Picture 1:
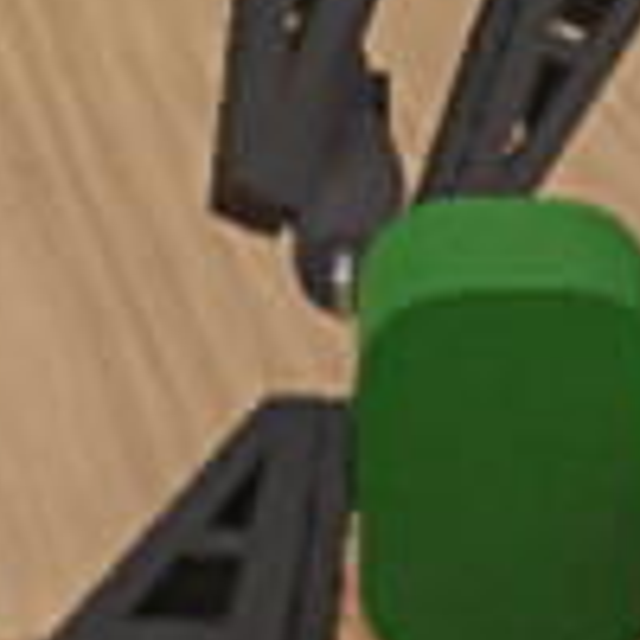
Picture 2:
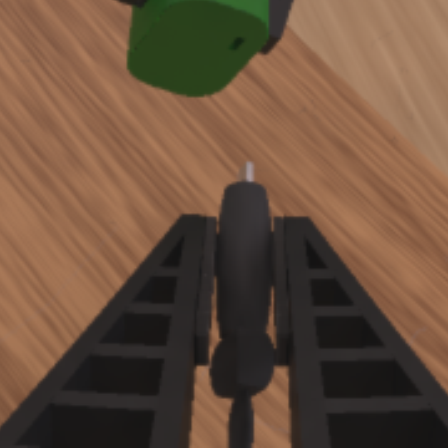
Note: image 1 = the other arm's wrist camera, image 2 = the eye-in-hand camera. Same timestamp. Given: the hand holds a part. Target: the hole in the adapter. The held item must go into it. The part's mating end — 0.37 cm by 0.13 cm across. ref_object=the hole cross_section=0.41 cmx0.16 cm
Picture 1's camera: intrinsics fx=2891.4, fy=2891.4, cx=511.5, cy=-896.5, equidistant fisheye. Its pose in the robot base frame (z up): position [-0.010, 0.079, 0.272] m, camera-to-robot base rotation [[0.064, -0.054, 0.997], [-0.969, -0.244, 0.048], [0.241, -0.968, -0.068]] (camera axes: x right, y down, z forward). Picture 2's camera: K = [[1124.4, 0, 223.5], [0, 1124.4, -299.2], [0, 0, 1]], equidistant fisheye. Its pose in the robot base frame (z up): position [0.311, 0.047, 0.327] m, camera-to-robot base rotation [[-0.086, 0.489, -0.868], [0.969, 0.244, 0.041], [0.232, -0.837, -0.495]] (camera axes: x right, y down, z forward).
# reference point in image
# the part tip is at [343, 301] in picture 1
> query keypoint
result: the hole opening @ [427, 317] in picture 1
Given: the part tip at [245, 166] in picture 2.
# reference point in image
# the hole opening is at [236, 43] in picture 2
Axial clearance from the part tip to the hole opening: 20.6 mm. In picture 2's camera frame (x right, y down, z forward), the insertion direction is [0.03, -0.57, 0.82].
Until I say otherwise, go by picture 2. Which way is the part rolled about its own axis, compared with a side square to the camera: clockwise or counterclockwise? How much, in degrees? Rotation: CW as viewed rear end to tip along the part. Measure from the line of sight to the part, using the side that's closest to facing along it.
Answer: Unclear from this view: probably between 46° clockwise and 2° counterclockwise. I'd look again from closer, or from another side.
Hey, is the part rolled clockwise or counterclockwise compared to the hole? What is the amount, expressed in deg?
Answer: Hard to tell from this view: probably between 18° clockwise and 12° counterclockwise. I'd look again from closer, or from another side.
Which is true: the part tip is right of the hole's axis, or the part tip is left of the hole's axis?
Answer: Right
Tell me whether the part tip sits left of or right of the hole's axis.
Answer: Right
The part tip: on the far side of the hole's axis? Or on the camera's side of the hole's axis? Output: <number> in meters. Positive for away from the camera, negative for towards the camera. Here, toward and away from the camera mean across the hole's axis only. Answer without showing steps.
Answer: 0.0098
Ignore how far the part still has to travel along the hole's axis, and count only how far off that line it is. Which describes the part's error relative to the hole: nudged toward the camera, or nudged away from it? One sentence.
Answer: It's nudged away from the camera.
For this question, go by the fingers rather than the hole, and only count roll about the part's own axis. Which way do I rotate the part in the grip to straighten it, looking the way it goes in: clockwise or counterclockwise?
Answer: counterclockwise
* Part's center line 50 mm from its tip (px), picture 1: [356, 87]
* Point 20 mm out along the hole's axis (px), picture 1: [426, 211]
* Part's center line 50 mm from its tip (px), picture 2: [240, 431]
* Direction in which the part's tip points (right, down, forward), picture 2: [0.03, -0.57, 0.82]
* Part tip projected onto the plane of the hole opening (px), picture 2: [247, 75]
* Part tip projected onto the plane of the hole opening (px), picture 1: [336, 417]
